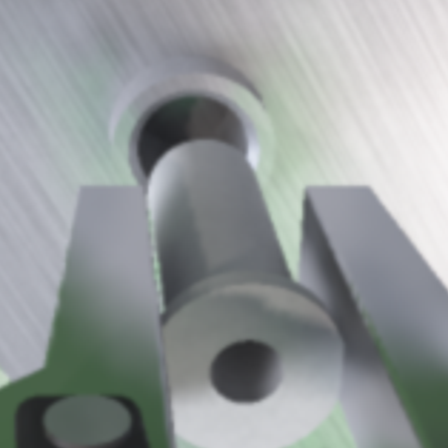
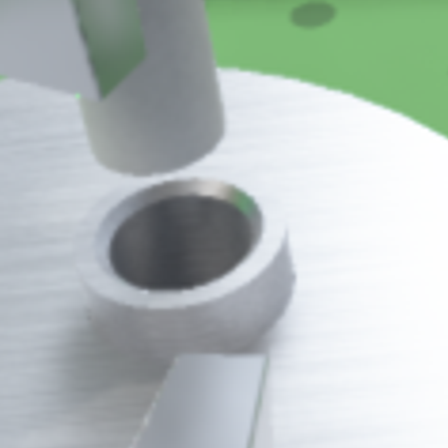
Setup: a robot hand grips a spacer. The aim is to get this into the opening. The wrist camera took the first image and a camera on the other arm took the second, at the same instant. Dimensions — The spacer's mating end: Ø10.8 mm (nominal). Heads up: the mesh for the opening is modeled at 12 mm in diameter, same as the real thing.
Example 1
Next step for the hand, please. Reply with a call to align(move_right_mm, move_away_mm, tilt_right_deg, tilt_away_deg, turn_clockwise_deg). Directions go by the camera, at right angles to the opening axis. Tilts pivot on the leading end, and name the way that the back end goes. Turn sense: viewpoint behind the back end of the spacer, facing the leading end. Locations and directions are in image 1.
align(-0.1, 0.2, 0, 0, 0)
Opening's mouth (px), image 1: [193, 151]
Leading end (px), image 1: [203, 190]
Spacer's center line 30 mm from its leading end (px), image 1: [243, 357]
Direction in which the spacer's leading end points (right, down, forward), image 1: [-0.02, -0.35, 0.93]
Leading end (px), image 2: [157, 131]
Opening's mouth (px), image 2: [178, 232]
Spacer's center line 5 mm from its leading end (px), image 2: [146, 80]
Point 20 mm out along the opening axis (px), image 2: [134, 31]
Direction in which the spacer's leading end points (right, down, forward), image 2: [0.07, 0.73, 0.68]
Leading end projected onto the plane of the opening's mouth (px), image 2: [180, 233]
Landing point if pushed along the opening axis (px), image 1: [193, 149]
